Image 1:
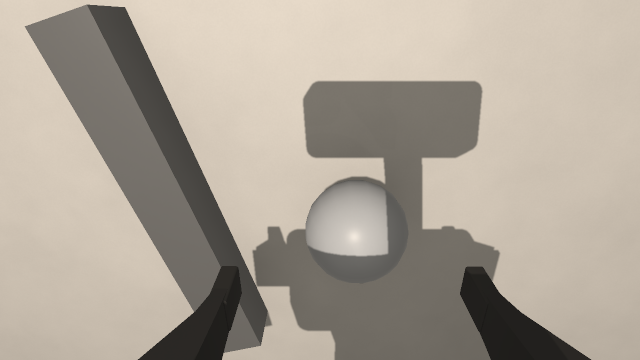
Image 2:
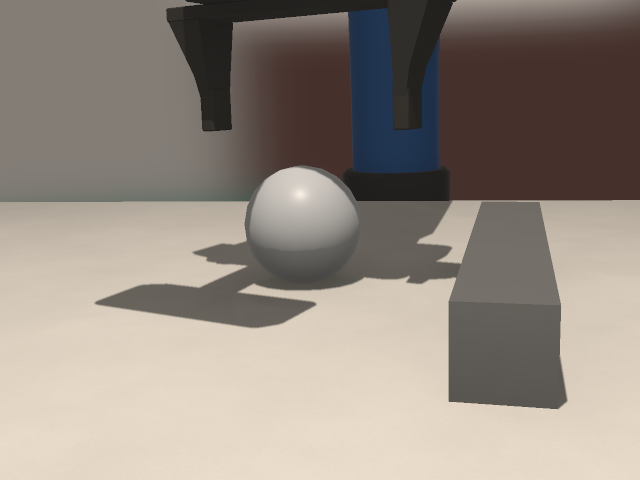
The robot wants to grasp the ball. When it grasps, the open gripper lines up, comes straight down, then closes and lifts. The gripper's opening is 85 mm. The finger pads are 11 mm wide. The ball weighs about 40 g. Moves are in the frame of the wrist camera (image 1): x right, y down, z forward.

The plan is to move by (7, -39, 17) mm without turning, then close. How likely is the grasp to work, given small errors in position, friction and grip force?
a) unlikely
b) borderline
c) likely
a
